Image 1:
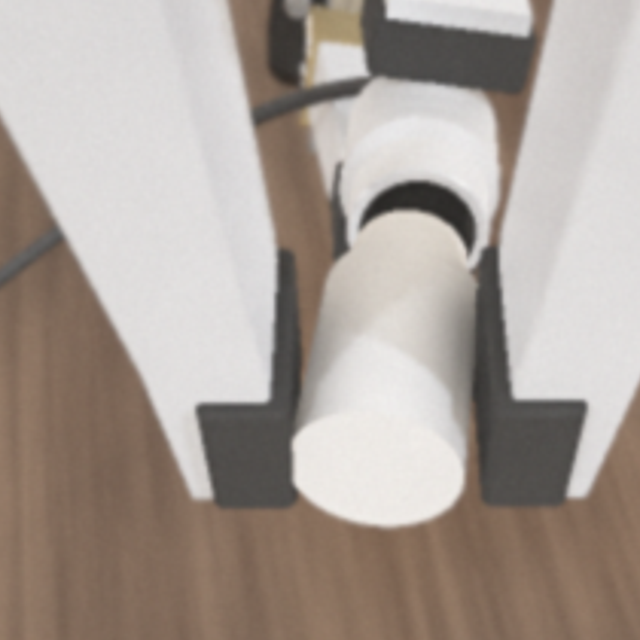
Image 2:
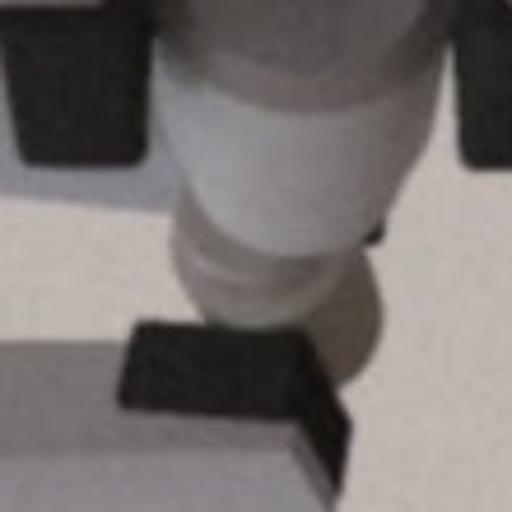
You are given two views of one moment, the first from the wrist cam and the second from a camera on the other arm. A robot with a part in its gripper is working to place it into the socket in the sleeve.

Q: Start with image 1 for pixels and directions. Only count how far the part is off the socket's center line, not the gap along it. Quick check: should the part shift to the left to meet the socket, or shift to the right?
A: It should shift to the right.
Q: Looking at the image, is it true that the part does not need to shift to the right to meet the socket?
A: No
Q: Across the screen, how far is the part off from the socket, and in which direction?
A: 1 mm to the left
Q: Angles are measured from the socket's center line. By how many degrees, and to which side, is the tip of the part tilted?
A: 4° to the right
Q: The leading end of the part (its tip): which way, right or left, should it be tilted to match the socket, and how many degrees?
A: Left, 4°
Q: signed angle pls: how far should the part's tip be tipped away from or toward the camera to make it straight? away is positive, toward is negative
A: +9°
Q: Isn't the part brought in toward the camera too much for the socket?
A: Yes
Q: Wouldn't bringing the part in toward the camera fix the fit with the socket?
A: No
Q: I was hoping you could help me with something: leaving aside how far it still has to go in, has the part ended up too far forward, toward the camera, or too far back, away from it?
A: forward
